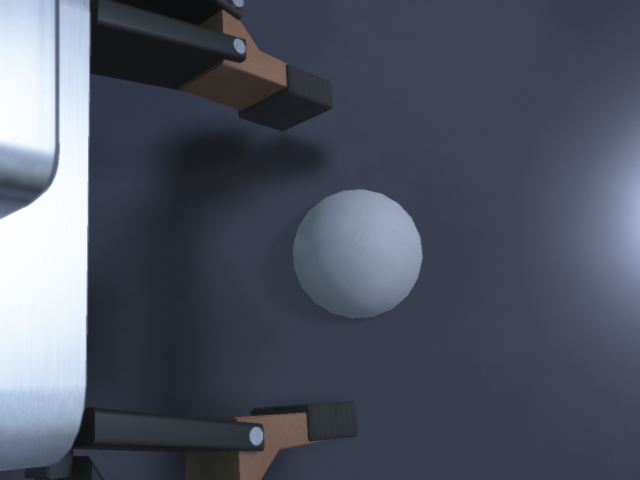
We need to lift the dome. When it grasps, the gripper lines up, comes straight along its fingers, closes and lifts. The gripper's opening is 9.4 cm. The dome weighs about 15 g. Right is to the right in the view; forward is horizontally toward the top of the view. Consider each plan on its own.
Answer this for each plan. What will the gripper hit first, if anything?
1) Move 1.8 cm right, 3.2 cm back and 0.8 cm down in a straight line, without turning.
The dome
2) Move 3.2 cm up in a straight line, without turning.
Nothing
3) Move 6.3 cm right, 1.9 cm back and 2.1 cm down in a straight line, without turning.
The table
